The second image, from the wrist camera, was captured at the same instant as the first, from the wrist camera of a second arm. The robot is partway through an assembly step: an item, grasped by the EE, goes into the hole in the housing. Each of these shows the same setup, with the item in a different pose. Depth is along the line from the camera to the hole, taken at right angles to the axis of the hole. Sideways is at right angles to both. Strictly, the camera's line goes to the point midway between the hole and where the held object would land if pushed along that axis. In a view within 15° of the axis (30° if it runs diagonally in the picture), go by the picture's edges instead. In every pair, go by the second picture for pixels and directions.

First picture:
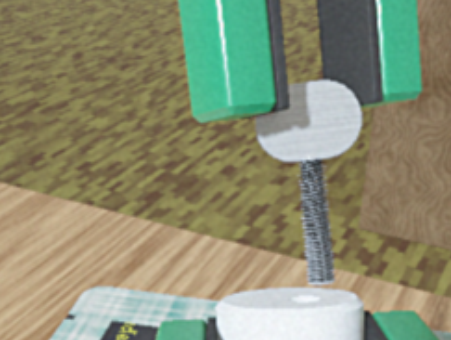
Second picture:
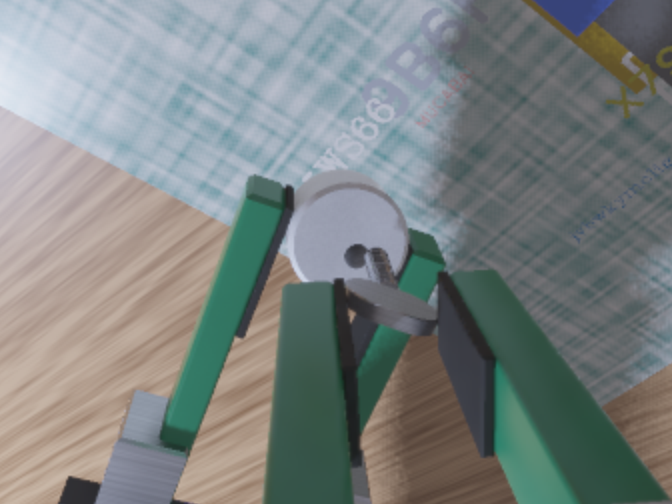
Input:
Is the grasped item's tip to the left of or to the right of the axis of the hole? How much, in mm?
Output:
Right, 3.9 mm
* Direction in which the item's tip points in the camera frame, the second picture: [-0.05, -0.31, 0.95]

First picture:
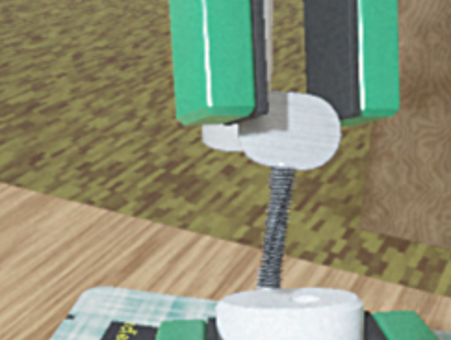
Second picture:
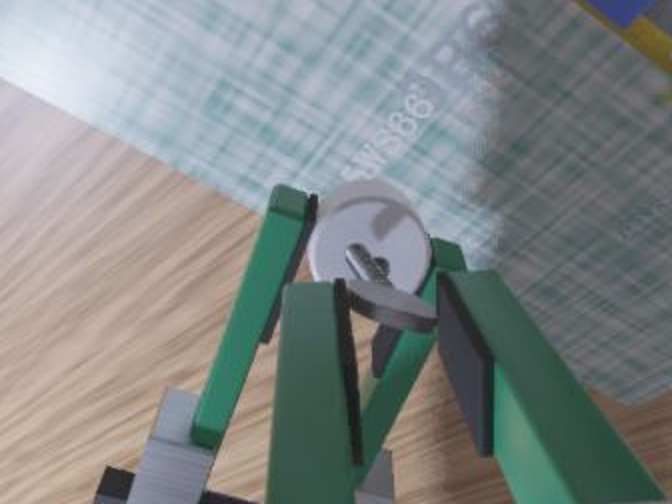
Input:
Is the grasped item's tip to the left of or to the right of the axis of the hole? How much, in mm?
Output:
Left, 4.6 mm
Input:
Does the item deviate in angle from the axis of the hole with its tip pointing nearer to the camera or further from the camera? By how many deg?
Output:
Nearer, 3°
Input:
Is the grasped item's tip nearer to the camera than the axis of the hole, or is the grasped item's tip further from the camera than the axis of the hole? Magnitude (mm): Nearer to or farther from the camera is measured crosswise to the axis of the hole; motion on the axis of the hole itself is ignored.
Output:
Nearer, 6.0 mm
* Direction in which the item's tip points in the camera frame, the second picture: [-0.22, -0.34, 0.92]

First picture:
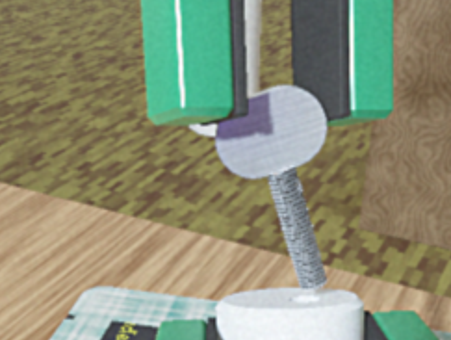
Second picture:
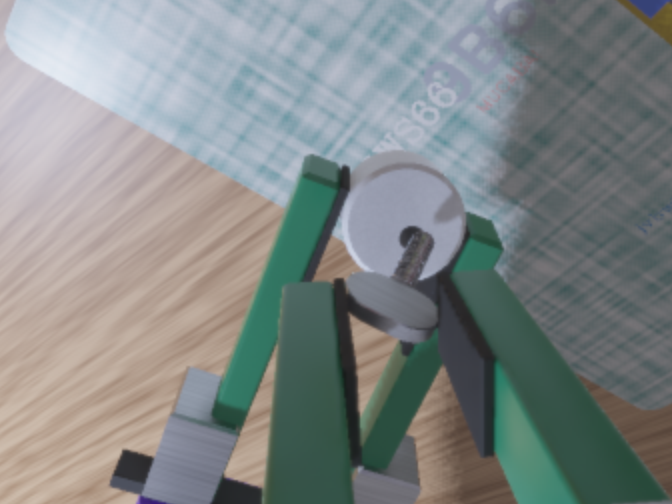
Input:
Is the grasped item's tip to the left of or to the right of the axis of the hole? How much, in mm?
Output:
Right, 2.0 mm
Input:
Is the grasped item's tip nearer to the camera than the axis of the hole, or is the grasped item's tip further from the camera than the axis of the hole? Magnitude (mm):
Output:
Further, 1.0 mm
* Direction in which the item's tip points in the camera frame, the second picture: [0.29, -0.43, 0.86]

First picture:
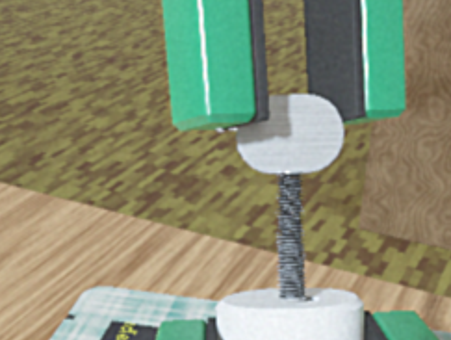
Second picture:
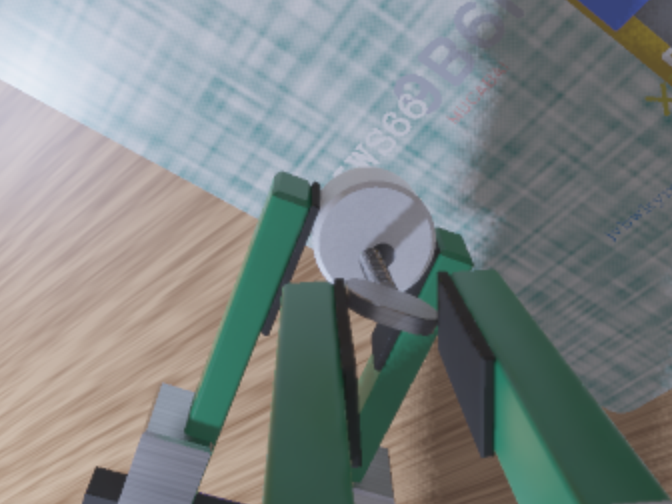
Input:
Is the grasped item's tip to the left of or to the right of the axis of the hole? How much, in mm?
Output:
Left, 3.2 mm
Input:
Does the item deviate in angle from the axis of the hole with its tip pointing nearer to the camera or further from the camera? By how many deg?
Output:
0°
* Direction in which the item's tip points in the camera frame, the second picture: [-0.10, -0.30, 0.95]

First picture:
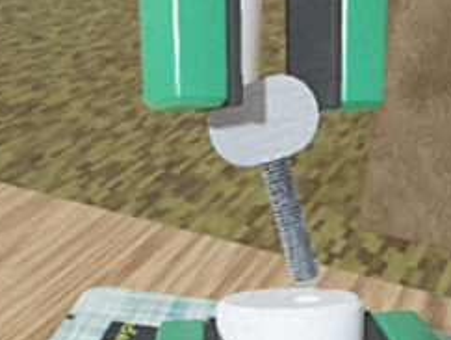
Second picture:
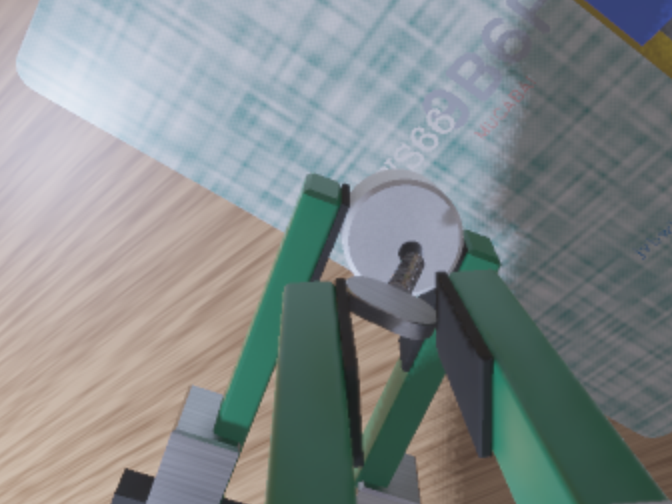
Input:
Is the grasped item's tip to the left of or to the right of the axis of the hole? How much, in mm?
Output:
Left, 0.7 mm
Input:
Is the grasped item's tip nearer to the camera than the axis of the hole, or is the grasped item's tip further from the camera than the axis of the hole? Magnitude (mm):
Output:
Further, 1.3 mm
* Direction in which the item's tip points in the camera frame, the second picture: [0.23, -0.27, 0.93]
